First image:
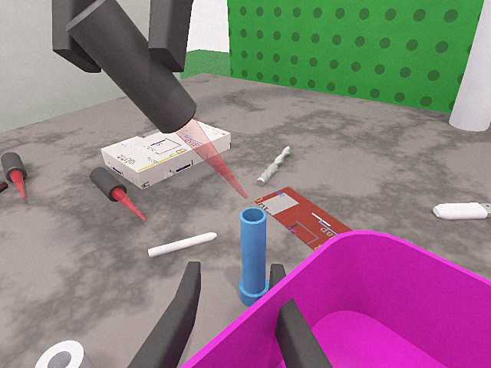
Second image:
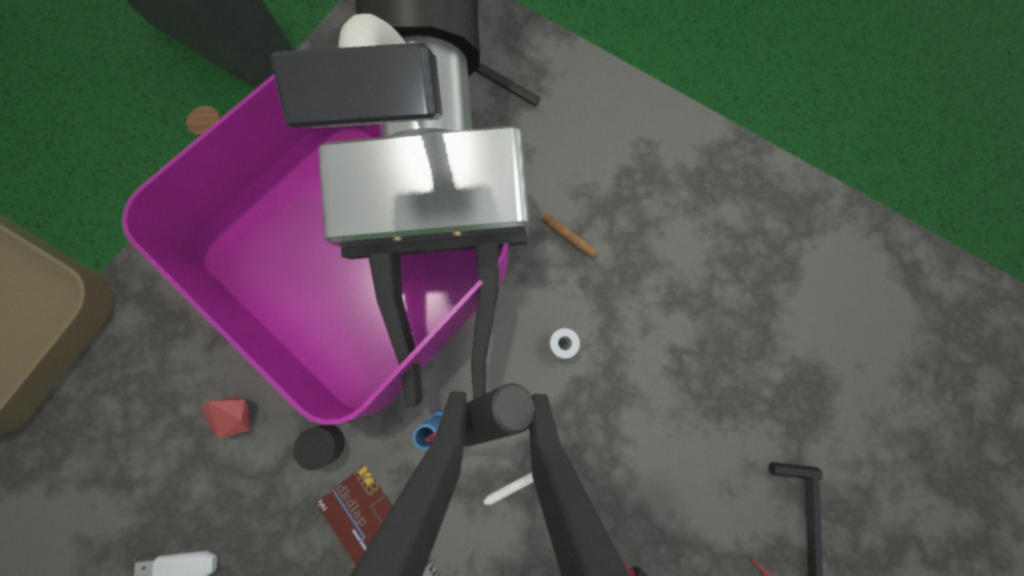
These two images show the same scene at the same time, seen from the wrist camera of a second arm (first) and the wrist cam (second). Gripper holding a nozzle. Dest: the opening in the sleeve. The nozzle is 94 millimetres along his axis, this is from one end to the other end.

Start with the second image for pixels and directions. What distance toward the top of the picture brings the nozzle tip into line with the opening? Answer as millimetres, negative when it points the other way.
-0.2

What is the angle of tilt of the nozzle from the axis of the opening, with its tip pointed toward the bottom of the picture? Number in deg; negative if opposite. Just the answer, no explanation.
13.6

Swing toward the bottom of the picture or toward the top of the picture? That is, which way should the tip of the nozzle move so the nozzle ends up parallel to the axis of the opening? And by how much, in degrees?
Up, 13.6 deg

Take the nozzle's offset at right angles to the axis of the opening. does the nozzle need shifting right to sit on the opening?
no
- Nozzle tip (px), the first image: (246, 197)
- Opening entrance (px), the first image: (253, 214)
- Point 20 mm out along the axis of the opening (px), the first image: (252, 180)
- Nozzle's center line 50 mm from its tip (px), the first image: (180, 120)
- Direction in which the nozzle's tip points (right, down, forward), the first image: [0.49, 0.61, 0.62]
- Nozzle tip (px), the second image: (427, 439)
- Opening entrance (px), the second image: (424, 437)
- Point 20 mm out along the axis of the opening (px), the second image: (417, 443)
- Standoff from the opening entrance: 10.5 mm
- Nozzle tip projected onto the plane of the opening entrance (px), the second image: (430, 436)
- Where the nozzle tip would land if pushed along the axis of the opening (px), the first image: (246, 214)
